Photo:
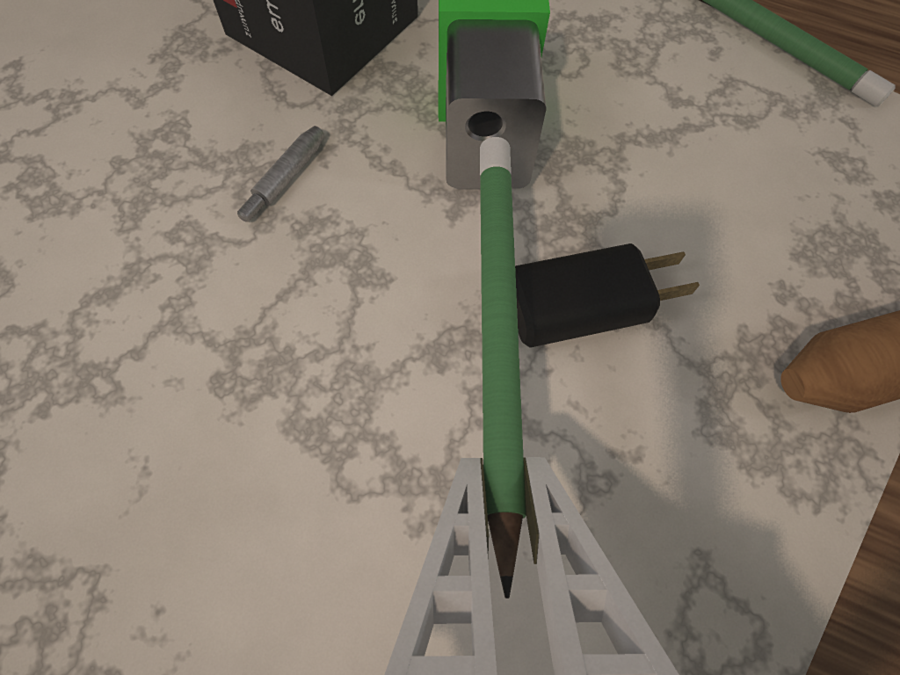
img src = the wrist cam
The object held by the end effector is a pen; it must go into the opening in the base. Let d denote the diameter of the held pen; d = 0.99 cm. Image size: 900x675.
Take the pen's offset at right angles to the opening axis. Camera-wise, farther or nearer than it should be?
Nearer

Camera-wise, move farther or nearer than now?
Farther

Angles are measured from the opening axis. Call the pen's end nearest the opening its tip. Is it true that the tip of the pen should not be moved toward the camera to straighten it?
No

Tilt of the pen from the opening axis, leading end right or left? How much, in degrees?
1 degree right
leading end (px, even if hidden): (494, 146)
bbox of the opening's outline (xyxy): [468, 113, 502, 138]
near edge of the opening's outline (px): (484, 113)
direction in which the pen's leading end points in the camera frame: [0.02, -0.88, 0.48]
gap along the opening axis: 11.1 mm
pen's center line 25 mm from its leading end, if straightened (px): (498, 208)
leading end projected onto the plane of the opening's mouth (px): (493, 120)
